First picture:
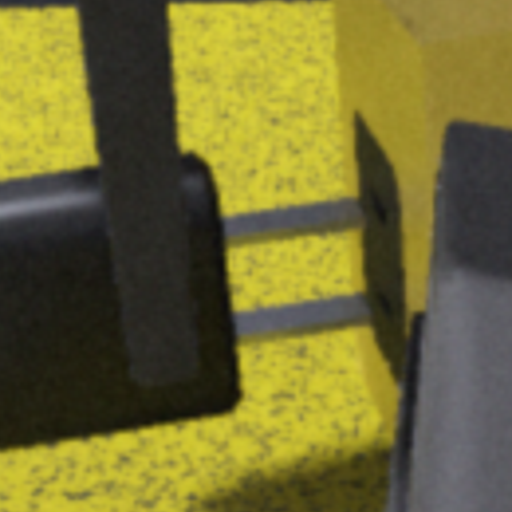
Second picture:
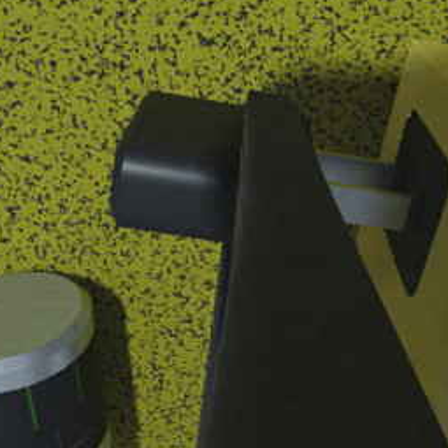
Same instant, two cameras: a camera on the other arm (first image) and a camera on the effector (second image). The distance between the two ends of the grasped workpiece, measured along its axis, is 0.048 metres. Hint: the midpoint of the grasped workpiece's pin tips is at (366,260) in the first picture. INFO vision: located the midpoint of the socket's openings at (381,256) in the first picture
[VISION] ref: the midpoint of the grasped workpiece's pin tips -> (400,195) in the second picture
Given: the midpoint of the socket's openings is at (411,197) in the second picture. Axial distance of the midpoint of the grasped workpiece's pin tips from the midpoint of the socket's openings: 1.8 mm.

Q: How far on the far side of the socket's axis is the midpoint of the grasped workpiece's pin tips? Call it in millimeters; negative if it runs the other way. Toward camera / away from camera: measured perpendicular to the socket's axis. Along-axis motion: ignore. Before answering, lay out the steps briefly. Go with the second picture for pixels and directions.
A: The second picture: tip at (400,195), socket at (411,197)
The first picture: tip at (366,260), socket at (381,256)
Let g be the gap along the axis, d the offset away from the second picture's camera, and s the offset downward in the second picture
s ≈ -0.1 mm
In the second picture it looks 1.8 mm out along the axis: 0.95 g + 0.3 d = 1.8
In the first picture it looks 0.1 mm across the axis (down is positive): 1.0 d + 0.02 s = 0.1
Solving: g = 1.9 mm, d = 0.1 mm
Answer: 0.1
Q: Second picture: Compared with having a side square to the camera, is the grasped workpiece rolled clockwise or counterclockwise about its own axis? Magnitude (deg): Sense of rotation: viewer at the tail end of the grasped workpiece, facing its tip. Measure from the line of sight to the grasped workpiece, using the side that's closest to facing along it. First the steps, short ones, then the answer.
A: Across its tip, its midline runs from (395,211) to (405,179)
Square to the camera, that would run from (397,213) to (403,177)
So it's rolled about 25° clockwise
Answer: Clockwise, 25°
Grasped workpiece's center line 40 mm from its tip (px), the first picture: (30,313)
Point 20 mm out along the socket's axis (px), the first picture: (214,282)
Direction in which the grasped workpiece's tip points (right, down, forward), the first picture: [0.96, -0.15, 0.23]
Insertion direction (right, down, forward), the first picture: [0.96, -0.15, 0.24]
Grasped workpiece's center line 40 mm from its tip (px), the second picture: (174,159)
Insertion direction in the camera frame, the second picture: [0.99, 0.16, 0.07]
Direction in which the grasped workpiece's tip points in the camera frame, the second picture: [0.99, 0.16, 0.07]
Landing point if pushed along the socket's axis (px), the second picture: (410,197)
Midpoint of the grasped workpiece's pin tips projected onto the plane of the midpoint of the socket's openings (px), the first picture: (381,258)
